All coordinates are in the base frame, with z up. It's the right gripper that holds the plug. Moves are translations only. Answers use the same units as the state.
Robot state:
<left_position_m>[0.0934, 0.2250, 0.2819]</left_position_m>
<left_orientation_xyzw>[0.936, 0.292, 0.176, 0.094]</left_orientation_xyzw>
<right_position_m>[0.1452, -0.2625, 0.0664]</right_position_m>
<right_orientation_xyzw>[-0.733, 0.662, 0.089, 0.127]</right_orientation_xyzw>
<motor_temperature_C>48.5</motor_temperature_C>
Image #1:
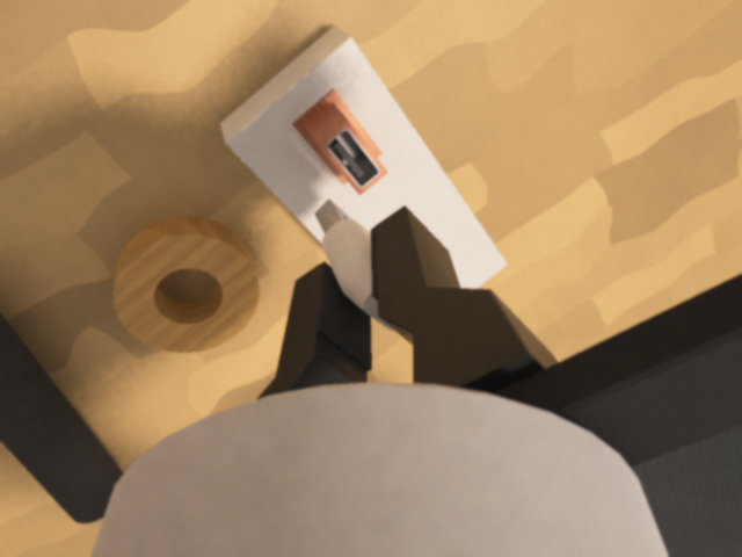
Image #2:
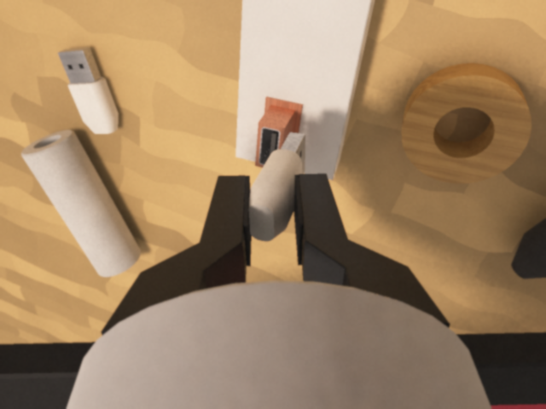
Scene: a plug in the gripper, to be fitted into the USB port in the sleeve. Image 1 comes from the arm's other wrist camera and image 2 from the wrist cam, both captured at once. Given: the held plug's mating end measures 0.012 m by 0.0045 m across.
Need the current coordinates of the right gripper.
[0.1452, -0.2625, 0.0664]

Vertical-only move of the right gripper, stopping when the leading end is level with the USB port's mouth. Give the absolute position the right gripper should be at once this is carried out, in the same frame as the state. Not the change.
[0.1452, -0.2625, 0.0587]

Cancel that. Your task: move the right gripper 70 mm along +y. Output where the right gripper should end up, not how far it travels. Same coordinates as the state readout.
[0.1452, -0.1925, 0.0664]
